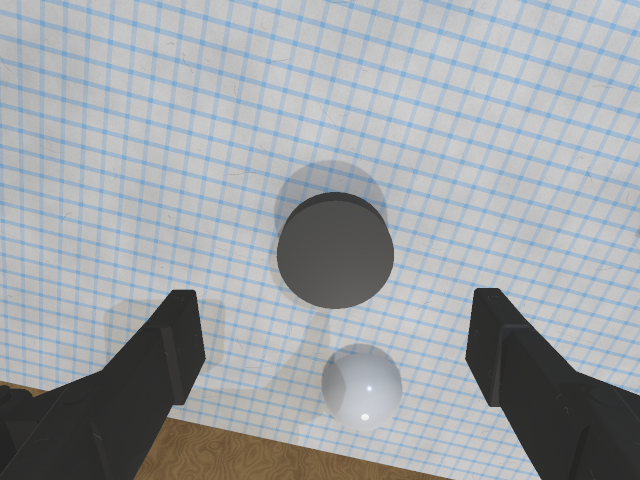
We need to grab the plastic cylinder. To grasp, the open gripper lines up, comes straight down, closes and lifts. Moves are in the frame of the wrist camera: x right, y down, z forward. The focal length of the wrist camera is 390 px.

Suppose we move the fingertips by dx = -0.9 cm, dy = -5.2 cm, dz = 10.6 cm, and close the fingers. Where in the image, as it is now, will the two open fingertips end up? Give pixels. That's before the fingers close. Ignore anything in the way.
[242, 194] and [382, 192]

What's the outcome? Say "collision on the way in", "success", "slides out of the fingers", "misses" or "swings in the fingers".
slides out of the fingers

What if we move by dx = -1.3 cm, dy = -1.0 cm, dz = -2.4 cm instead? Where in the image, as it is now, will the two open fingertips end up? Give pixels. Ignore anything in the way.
[119, 305] and [453, 304]

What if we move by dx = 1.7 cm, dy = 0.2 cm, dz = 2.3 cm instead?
[269, 318] and [493, 317]
